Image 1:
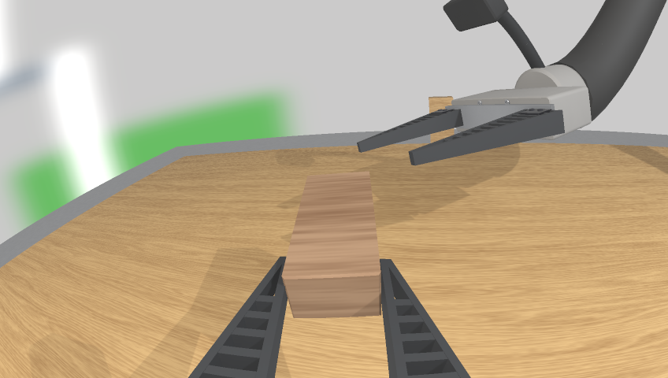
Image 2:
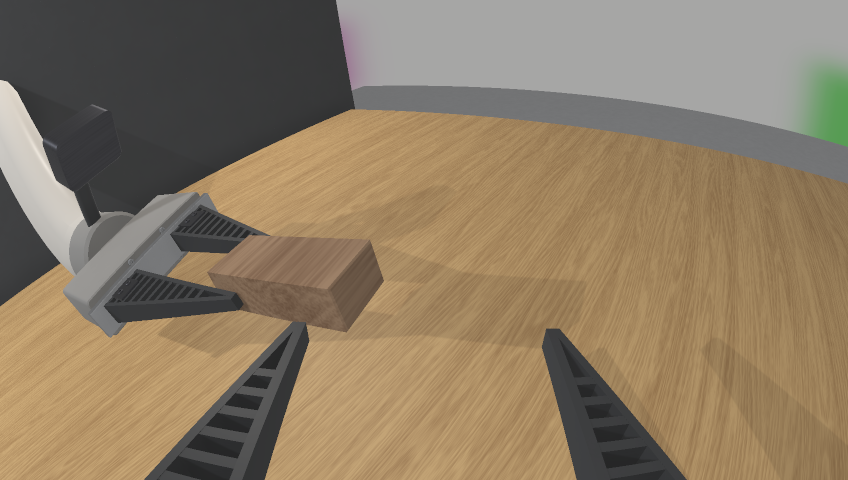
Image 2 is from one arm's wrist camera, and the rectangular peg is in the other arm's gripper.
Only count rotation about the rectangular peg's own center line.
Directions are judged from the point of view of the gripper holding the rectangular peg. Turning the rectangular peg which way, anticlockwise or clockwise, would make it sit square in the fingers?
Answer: Clockwise
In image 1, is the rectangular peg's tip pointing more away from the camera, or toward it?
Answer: Away
